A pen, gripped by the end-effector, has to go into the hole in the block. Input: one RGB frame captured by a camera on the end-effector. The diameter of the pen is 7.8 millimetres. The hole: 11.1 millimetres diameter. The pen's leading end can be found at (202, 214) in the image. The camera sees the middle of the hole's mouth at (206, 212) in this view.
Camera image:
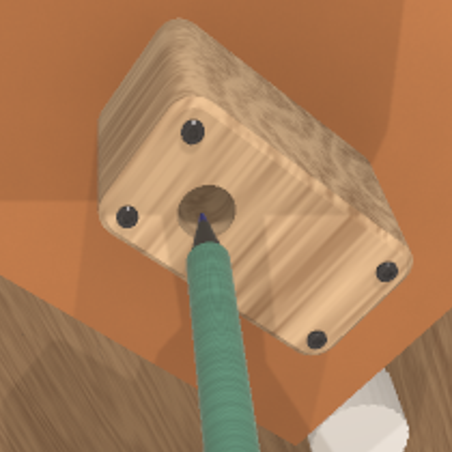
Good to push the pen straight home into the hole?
Yes. It's lined up and straight, so guide it straight in.
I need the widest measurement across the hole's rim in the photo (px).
60
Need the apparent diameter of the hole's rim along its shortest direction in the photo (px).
53
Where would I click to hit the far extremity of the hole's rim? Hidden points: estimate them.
(210, 238)
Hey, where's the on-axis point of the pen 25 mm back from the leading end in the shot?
(211, 289)
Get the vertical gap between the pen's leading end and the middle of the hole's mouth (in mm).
2
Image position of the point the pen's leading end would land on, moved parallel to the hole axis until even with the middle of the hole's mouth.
(201, 208)
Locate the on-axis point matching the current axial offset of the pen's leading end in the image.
(207, 218)
